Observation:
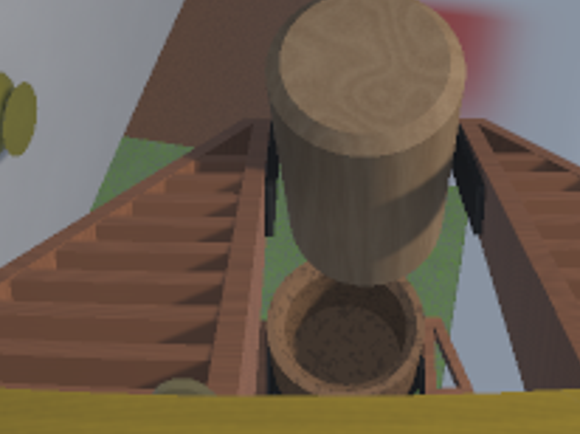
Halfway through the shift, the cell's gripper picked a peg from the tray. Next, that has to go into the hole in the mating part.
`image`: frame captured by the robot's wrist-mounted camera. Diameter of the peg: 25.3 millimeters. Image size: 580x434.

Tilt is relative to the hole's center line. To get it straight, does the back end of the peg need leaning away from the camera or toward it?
Away from the camera

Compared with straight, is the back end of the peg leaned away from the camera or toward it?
Toward the camera

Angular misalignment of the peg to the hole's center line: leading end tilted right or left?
right

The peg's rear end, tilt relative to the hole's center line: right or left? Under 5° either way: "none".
none

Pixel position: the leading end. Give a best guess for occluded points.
(366, 218)

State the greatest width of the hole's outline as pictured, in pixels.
123

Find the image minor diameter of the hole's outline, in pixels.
114

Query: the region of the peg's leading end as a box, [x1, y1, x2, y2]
[303, 162, 429, 278]

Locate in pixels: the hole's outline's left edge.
(284, 320)

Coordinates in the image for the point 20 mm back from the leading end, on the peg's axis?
(365, 164)

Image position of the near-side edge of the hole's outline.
(342, 382)

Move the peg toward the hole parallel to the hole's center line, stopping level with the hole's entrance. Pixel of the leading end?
(358, 326)

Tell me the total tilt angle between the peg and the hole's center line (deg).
3
